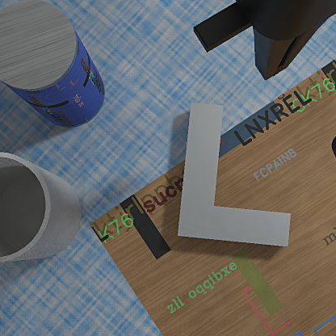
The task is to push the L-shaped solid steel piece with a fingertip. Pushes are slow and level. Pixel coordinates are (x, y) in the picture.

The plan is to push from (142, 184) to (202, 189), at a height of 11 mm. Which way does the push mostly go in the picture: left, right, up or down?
right

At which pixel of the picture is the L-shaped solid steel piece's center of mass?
(218, 191)

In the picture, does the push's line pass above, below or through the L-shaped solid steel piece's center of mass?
Through it

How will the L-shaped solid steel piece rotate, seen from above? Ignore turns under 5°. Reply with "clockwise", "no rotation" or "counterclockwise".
no rotation
